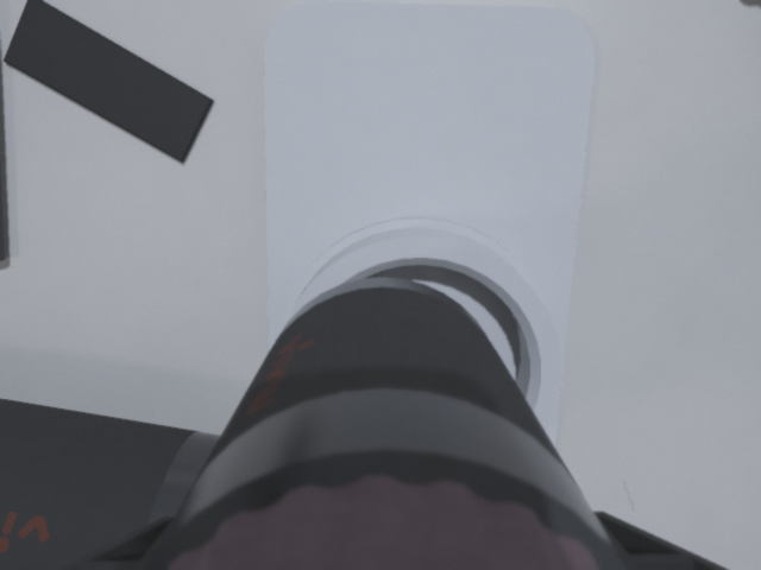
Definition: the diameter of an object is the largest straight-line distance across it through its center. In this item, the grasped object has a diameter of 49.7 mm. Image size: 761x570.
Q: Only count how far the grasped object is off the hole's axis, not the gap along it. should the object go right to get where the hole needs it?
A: yes
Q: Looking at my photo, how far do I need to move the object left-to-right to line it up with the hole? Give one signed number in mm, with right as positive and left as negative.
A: +7.8 mm
